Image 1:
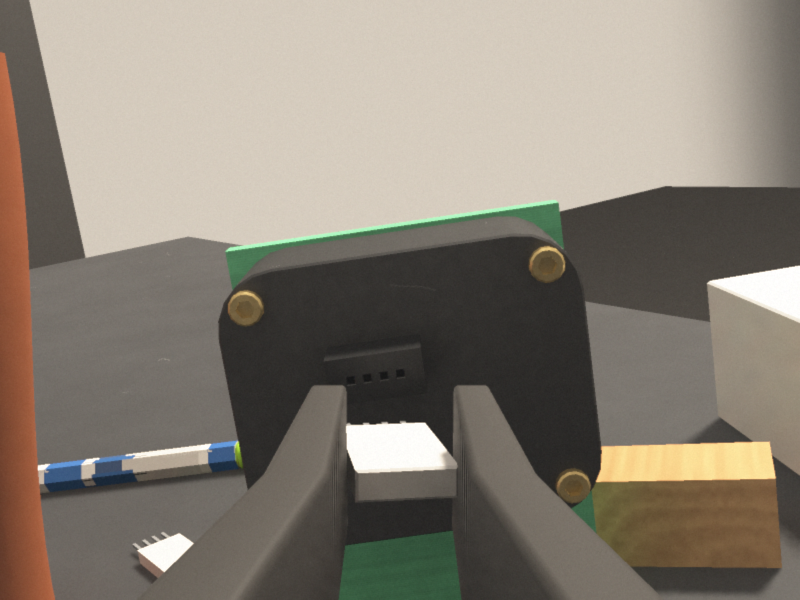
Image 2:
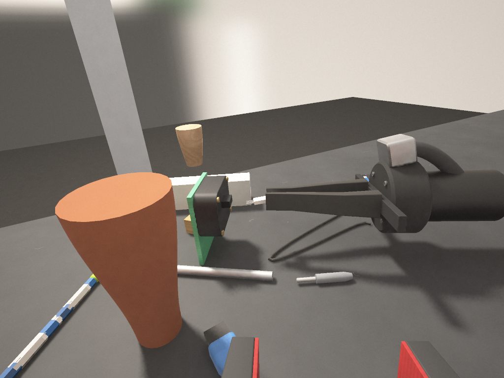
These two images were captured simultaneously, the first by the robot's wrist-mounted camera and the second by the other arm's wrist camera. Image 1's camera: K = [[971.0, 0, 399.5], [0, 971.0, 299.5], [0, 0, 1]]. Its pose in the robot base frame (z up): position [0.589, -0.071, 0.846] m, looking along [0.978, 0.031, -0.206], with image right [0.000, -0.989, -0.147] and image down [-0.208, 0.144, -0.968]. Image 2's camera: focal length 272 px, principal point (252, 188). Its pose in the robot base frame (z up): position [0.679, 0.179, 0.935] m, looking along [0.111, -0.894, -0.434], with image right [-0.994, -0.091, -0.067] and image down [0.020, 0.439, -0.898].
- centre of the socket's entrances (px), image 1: (375, 377)
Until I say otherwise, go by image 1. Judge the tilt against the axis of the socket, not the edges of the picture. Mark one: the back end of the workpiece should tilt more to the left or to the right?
left
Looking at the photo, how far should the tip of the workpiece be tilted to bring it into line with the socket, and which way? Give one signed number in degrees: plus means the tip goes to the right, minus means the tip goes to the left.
7°
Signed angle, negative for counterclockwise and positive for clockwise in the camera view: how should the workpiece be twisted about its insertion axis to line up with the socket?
-8°
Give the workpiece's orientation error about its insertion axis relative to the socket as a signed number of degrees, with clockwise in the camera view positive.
8°
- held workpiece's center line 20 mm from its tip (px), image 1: (394, 461)
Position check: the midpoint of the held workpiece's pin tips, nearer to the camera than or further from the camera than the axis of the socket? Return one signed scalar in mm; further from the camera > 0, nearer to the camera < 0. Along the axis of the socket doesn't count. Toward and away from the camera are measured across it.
2.2
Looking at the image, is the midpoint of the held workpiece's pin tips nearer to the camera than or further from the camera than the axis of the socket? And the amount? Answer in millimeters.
2.2 mm further
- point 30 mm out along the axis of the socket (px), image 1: (369, 447)
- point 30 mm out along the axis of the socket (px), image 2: (260, 200)
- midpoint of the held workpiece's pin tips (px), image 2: (246, 202)
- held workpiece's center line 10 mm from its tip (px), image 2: (256, 201)
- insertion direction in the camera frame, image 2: [-0.99, 0.02, 0.11]
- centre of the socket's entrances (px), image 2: (231, 201)
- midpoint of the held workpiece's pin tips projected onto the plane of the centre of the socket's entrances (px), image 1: (377, 391)
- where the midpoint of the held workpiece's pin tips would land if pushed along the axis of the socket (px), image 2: (231, 203)
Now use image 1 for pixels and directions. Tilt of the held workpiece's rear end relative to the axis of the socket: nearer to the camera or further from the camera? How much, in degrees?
8° nearer
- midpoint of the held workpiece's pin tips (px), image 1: (375, 425)
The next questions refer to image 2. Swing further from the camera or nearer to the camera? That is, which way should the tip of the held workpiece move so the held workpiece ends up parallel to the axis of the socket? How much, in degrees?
5° further
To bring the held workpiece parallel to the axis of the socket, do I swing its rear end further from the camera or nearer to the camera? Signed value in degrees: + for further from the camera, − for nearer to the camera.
-5
